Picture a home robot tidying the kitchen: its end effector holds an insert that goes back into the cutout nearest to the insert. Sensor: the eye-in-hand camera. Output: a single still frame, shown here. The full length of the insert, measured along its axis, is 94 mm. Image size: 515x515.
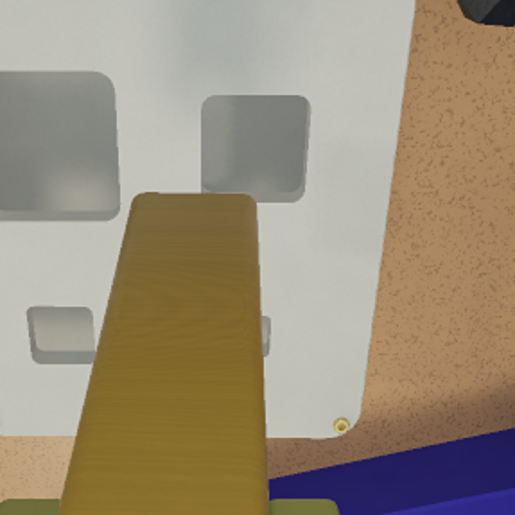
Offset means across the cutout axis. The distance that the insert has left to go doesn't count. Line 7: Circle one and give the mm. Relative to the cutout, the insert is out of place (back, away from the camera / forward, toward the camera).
Back, away from the camera, 7.5 mm

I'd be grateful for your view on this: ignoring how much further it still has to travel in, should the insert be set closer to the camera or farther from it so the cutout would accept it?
closer

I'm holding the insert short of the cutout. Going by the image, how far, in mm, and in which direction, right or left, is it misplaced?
15.0 mm, left

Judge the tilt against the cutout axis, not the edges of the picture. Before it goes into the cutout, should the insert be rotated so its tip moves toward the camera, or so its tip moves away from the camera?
It should be rotated so its tip moves away from the camera.

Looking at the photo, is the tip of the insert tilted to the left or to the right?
To the right.

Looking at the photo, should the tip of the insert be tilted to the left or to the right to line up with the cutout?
To the left.

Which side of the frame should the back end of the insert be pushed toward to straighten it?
Right
